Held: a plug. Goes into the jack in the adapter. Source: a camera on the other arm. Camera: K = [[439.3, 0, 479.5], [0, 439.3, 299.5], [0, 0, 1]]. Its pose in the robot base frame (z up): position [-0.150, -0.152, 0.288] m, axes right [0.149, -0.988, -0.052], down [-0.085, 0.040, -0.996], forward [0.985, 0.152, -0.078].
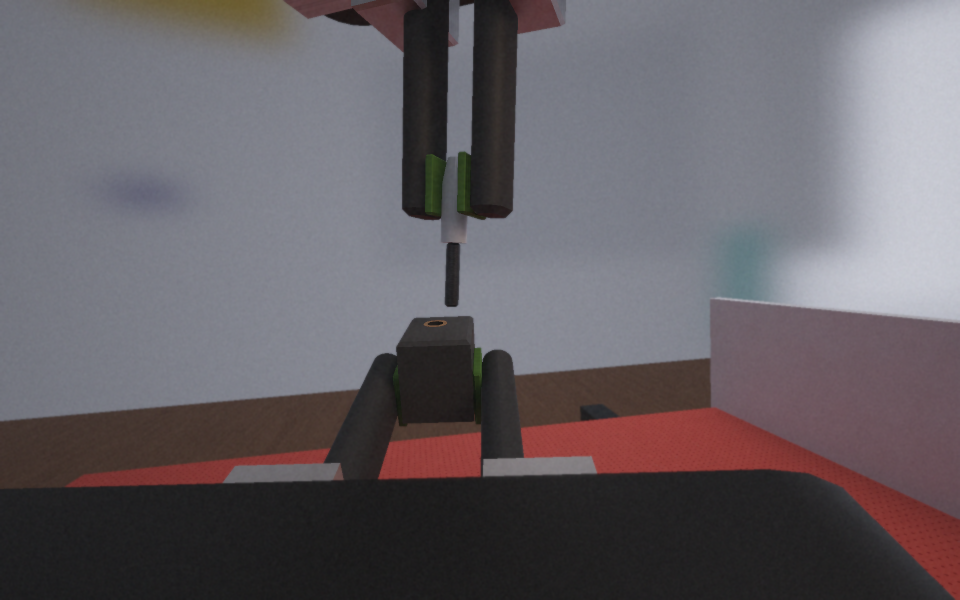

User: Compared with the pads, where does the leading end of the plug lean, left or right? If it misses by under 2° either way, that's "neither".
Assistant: neither

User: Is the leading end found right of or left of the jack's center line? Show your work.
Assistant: Leading end at (451,306), jack at (435,323)
Gap along the axis ≈ 5.4 mm
Pushed straight in, it lands at (452,324)
Its miss has a component of 17.0 px right
Scale that way ≈ 3.47 px/mm
Offset = 17.0 / 3.47 = 4.9 mm
Answer: Right

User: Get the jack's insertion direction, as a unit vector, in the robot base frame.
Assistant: [0.16, 0.03, -0.99]

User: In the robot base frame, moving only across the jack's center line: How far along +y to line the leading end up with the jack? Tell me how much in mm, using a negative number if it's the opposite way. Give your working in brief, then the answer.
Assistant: Move right ≈ -4.9 mm, along [0.24, -0.97, 0.00]
Move farther from the camera ≈ 2.5 mm, along [0.96, 0.23, 0.16]
y: -4.9 × -0.97 + 2.5 × 0.23 = 5.3 mm
Answer: 5.3

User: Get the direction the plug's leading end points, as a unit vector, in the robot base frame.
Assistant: [-0.01, 0.09, -1.00]

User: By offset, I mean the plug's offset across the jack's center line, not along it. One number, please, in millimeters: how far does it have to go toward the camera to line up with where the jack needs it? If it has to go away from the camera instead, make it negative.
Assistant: -2.5 mm

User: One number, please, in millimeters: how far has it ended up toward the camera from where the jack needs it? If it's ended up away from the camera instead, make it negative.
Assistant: +2.5 mm

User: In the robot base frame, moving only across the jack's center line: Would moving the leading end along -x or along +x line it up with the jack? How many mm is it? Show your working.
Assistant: Move right ≈ -4.9 mm, along [0.24, -0.97, 0.00]
Move farther from the camera ≈ 2.5 mm, along [0.96, 0.23, 0.16]
x: -4.9 × 0.24 + 2.5 × 0.96 = 1.2 mm
Answer: +x, 1.2 mm

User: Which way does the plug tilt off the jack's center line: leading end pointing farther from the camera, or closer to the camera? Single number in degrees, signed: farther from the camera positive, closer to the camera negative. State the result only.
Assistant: -8

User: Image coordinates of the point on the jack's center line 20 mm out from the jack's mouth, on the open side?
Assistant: (430,255)

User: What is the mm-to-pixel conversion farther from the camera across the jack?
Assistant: 1.0

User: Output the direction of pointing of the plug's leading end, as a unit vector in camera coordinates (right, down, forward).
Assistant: [-0.04, 1.00, 0.08]

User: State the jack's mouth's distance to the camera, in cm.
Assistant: 12.9 cm

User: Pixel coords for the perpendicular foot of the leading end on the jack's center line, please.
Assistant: (434,305)

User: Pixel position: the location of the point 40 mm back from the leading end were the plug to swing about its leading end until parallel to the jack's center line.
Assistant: (442,159)
